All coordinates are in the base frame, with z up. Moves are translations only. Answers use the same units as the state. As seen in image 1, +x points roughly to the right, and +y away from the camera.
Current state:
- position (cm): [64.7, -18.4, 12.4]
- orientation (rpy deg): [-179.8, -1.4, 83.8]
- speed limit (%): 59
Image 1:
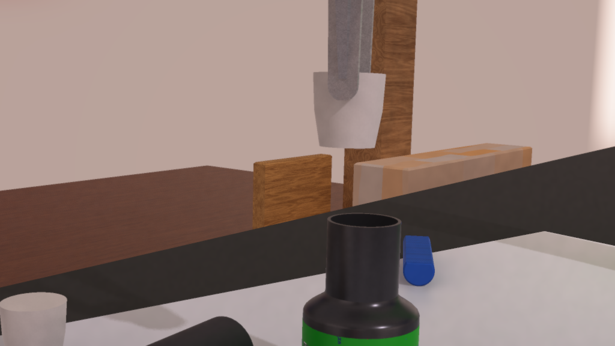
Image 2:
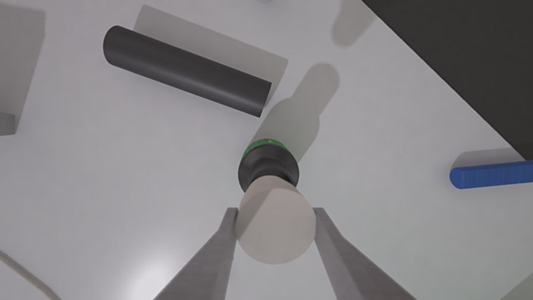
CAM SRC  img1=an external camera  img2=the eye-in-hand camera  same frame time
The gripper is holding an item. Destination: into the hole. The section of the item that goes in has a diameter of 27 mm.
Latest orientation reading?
[-179.8, -1.4, 83.8]
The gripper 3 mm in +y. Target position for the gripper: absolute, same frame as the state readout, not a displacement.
[64.7, -18.1, 12.4]
